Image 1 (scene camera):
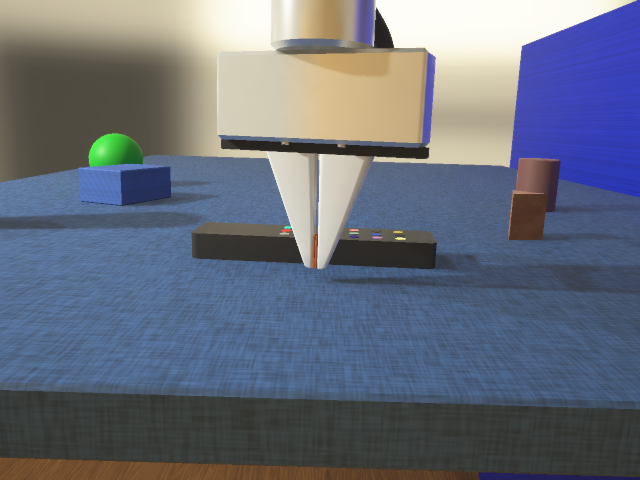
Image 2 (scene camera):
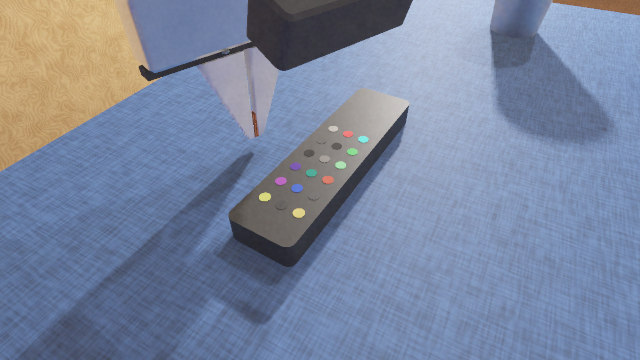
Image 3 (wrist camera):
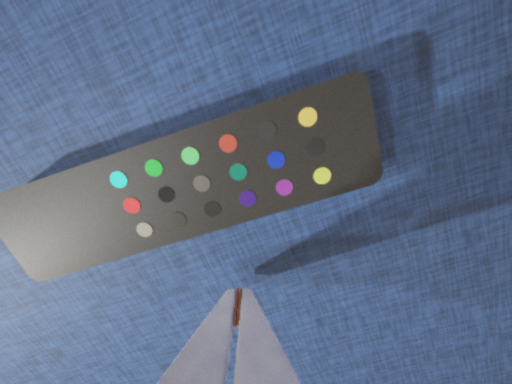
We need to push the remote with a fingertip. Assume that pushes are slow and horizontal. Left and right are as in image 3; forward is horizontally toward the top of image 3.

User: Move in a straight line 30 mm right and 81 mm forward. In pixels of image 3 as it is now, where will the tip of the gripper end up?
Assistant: (306, 136)

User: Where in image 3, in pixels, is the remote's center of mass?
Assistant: (181, 185)

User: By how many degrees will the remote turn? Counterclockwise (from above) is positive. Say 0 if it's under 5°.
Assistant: 18
